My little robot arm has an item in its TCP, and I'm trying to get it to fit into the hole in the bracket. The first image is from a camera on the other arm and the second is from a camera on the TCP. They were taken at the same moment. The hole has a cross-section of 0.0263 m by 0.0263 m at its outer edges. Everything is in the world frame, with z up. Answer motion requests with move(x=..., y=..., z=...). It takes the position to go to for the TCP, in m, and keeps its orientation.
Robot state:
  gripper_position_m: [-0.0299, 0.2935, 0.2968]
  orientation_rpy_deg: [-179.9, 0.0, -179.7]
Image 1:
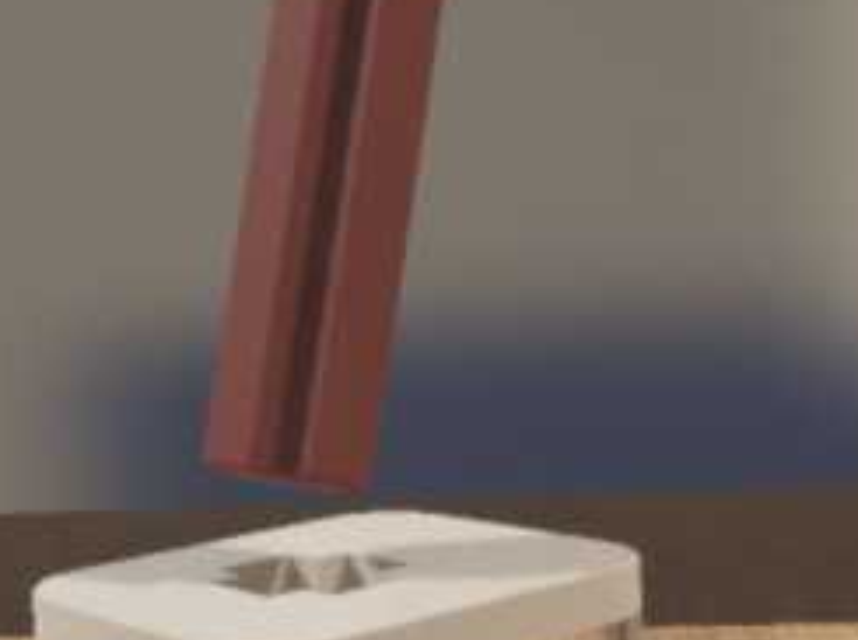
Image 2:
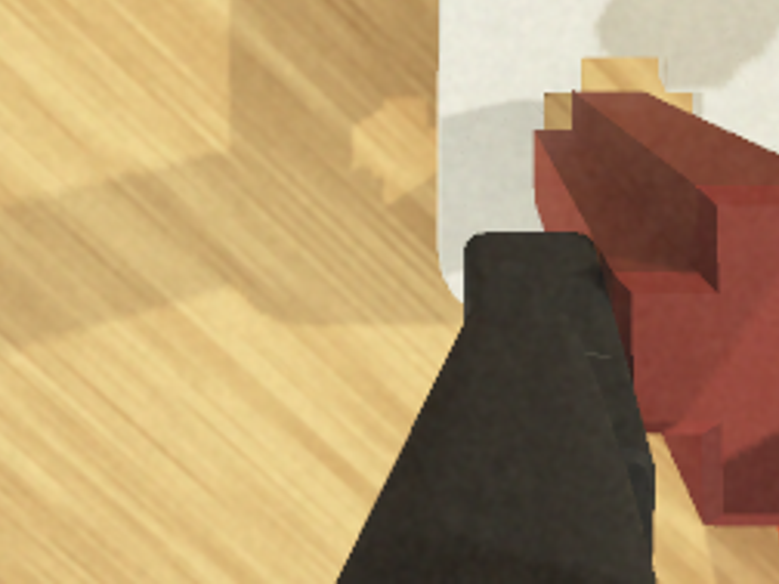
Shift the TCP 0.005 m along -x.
move(x=-0.0349, y=0.2935, z=0.2968)
